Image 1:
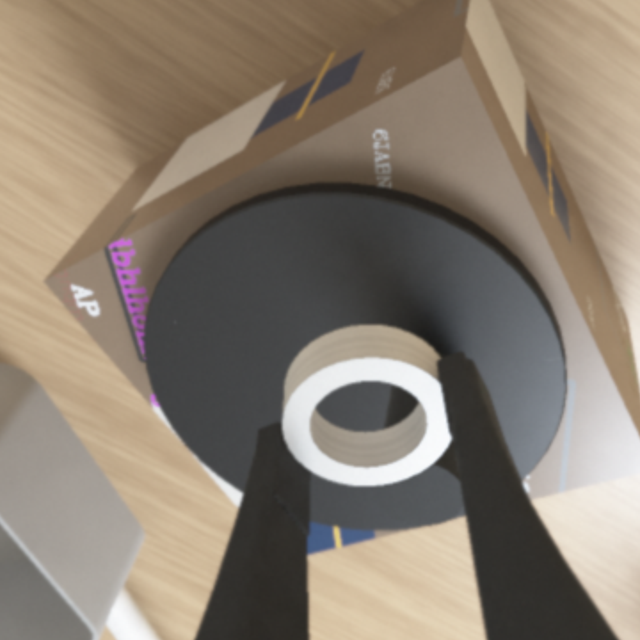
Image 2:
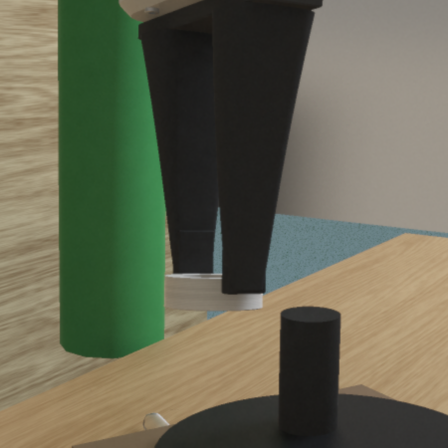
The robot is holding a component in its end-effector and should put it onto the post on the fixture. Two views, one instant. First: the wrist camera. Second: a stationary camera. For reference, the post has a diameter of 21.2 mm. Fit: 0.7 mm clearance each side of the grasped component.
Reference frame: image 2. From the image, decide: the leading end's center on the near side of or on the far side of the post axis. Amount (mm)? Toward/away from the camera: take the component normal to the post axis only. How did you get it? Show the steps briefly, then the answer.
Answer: Image 2: leading end at (213, 307), post at (310, 314)
Image 1: leading end at (366, 391), post at (418, 495)
Let g be the gap along the axis, d the offset away from image 2's camera, and s the offset to the right in image 2
s ≈ -33.2 mm
In image 2 it looks 1.3 mm out along the axis: 0.97 g + 0.26 d + 0.01 s = 1.3
In image 1 it looks -12.8 mm across the axis (right is positive): 1.0 d - 0.02 s = -12.8
Solving: g = 5.3 mm, d = -13.5 mm
Answer: Near side, 13.5 mm
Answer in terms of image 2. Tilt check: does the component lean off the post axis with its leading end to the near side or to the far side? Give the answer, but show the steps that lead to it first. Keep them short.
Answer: If it were straight, the component would be seen about 75° from end-on
It's seen about 86° from end-on
Its back end leans 86 - 75 = 11° to the far side, so its leading end points to the near side
Answer: Near side
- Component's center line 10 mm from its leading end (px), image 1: (368, 424)
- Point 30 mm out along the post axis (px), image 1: (404, 602)
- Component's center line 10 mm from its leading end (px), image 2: (213, 277)
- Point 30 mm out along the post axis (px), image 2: (313, 229)
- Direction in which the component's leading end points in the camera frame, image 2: [-0.02, 1.00, -0.01]
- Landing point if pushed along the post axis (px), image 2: (213, 323)
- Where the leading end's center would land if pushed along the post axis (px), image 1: (369, 374)
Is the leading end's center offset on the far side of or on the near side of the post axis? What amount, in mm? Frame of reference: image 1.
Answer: Near side, 32.7 mm
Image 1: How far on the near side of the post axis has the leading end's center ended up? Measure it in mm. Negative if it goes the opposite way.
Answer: 32.7
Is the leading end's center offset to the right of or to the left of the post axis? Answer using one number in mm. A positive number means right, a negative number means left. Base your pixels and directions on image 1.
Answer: -14.6
